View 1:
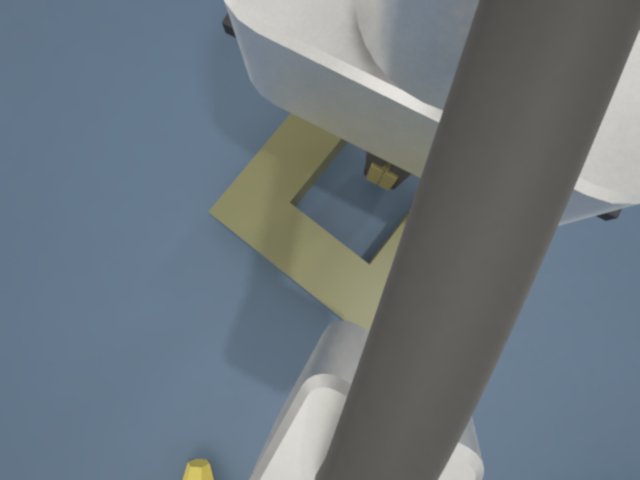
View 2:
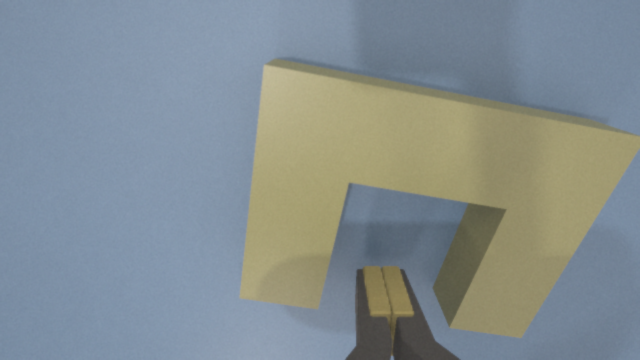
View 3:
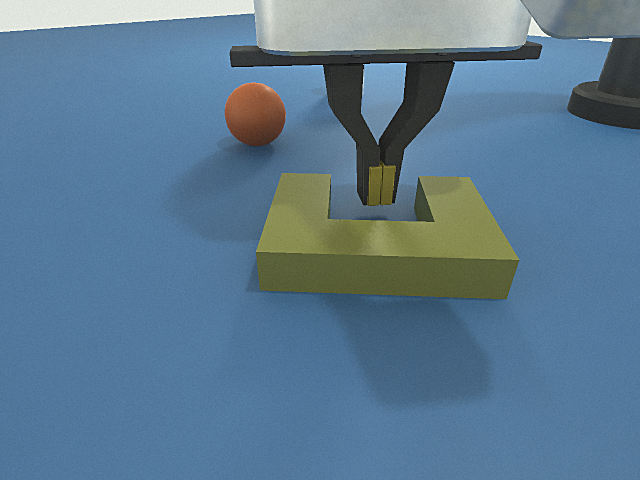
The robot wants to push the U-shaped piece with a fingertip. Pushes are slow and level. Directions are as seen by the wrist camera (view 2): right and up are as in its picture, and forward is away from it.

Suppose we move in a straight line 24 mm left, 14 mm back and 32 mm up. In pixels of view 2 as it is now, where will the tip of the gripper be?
[312, 199]

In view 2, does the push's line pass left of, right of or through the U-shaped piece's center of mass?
Left of it

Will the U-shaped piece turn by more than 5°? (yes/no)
yes

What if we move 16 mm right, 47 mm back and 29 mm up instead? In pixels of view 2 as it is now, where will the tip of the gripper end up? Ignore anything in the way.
[492, 224]
